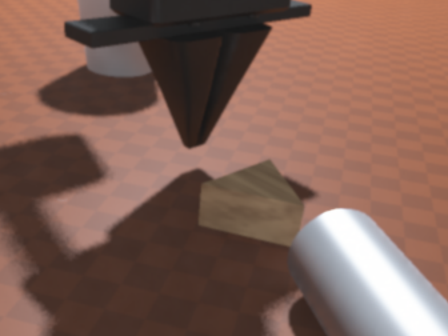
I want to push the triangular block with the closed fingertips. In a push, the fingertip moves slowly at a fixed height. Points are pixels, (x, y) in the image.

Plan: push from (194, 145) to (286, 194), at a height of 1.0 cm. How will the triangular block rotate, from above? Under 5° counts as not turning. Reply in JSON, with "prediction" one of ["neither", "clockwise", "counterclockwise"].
{"prediction": "clockwise"}
